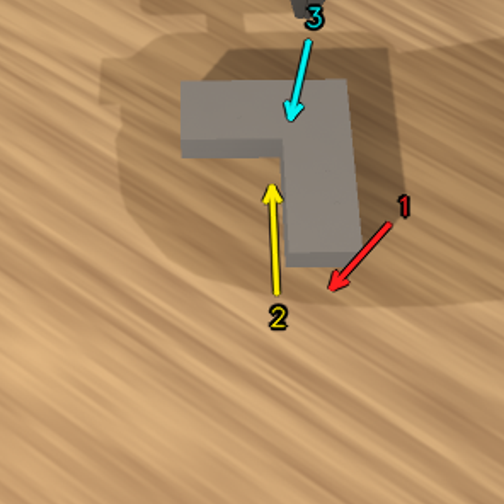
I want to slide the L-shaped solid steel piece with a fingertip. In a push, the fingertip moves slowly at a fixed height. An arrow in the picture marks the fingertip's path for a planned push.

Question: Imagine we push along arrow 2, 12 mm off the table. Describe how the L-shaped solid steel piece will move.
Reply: It slides along with almost no turn.
